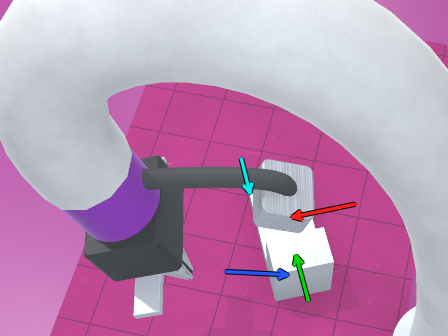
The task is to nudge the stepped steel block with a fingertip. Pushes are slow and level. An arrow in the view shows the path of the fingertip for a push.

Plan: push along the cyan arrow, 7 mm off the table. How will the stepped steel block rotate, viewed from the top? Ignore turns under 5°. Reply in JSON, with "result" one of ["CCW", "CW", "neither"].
{"result": "neither"}
